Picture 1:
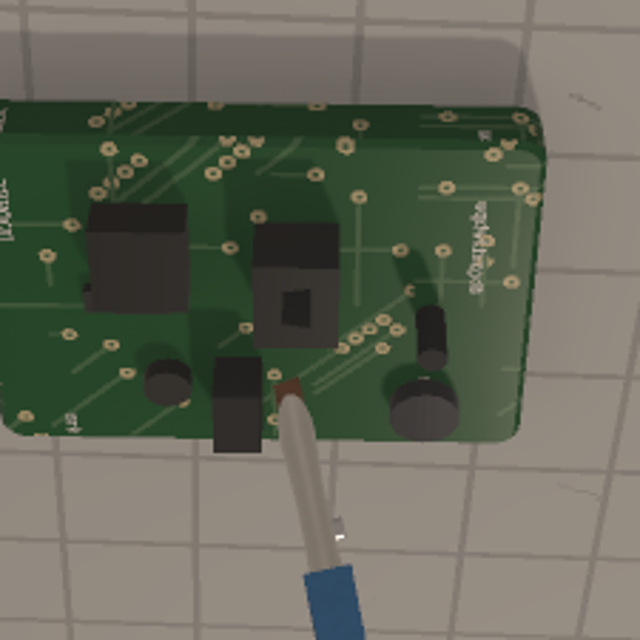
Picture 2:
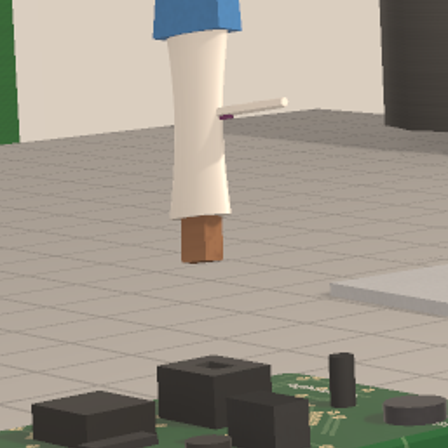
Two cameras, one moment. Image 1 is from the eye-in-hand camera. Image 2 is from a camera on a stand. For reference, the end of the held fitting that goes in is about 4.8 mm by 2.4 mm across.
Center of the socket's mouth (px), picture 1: [295, 309]
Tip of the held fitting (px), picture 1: [289, 399]
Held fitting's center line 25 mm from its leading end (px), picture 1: [333, 604]
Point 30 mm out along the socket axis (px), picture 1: [286, 575]
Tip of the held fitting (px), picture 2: [200, 261]
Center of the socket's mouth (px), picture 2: [213, 365]
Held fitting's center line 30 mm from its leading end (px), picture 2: [196, 8]
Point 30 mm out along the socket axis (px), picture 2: [201, 109]
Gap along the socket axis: 12 mm
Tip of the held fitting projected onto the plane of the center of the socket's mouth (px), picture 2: [205, 364]
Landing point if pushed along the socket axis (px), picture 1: [292, 301]

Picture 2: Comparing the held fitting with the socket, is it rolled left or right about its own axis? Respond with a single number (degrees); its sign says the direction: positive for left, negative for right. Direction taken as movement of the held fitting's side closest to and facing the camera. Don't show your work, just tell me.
-8

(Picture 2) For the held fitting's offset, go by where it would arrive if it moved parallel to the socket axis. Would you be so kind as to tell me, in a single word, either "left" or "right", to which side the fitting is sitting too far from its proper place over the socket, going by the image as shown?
left

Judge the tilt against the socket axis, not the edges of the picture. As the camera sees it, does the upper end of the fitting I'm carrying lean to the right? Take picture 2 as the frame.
Yes

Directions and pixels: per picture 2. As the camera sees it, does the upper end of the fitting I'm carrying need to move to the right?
No

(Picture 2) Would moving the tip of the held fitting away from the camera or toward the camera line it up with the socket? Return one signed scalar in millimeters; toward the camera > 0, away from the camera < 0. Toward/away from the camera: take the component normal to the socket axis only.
1

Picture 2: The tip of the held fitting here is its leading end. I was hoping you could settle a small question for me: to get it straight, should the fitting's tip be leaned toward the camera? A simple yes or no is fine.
No

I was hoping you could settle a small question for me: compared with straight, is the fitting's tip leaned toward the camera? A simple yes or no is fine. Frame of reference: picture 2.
Yes
